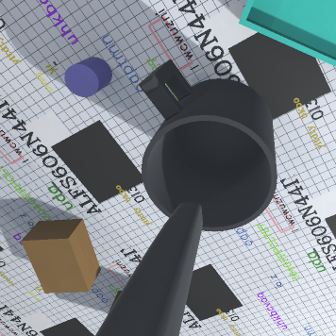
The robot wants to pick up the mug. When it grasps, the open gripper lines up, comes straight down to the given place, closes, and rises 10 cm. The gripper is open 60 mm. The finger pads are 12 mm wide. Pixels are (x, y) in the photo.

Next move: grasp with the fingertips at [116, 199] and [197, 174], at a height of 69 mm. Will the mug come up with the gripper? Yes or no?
Yes
